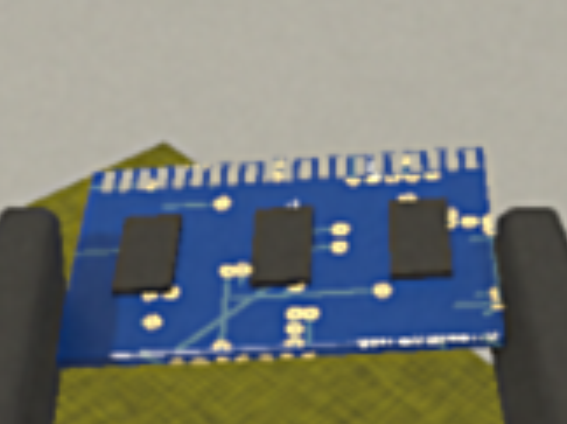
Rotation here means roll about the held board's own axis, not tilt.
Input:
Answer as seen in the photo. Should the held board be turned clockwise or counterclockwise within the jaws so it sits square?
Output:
clockwise
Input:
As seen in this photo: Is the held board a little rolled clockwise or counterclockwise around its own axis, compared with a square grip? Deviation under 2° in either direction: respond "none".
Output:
counterclockwise
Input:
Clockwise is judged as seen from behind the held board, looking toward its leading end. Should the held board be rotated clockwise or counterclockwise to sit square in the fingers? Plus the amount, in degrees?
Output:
6.9° clockwise
